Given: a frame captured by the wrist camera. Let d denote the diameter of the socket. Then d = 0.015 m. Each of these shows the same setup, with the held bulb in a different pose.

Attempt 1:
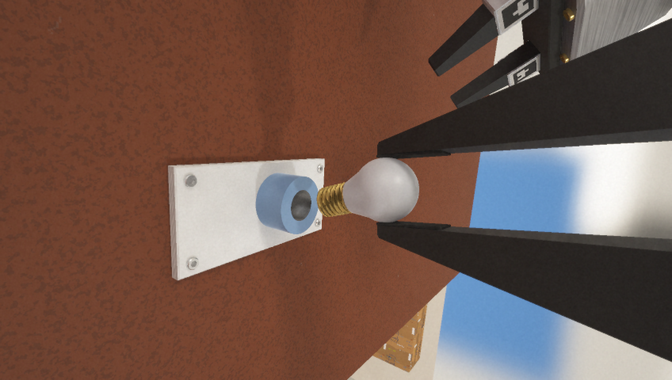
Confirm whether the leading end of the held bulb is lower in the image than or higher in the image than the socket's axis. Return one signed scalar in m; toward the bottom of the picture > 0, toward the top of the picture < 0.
-0.0036

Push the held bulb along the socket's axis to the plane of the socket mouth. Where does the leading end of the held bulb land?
[302, 198]

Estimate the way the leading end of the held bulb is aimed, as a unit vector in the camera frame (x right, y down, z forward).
[-0.83, 0.19, 0.52]

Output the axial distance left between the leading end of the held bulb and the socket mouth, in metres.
0.0132

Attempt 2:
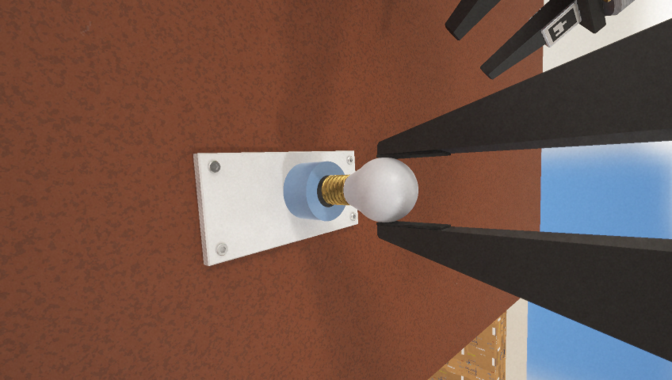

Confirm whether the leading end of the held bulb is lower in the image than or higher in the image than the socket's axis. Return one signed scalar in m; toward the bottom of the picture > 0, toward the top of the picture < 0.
-0.0006

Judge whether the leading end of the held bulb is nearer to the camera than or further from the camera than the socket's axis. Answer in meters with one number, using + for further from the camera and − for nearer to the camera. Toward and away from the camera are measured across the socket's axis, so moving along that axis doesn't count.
0.0015

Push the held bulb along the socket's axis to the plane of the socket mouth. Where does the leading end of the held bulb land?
[330, 189]

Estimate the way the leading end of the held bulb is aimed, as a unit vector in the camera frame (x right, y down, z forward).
[-0.73, 0.00, 0.68]

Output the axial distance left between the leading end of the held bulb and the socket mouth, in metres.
0.0002

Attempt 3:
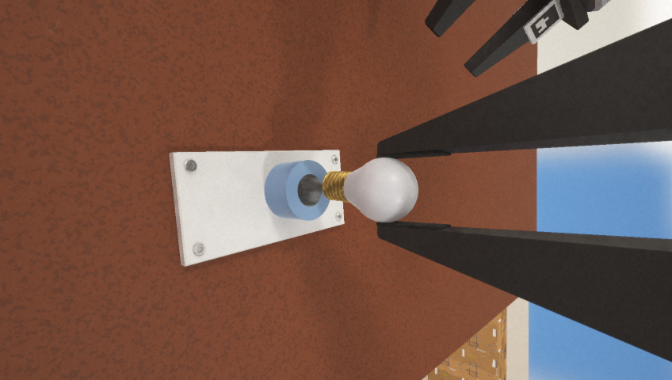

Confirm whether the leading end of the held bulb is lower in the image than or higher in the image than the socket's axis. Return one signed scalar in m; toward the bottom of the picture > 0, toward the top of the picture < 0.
-0.0022

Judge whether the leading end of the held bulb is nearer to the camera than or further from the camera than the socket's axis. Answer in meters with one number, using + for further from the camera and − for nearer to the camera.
0.0086

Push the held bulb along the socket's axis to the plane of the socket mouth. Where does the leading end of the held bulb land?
[323, 185]

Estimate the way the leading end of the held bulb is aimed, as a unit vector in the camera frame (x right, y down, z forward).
[-0.72, -0.07, 0.69]

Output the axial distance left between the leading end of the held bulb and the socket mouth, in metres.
0.0055
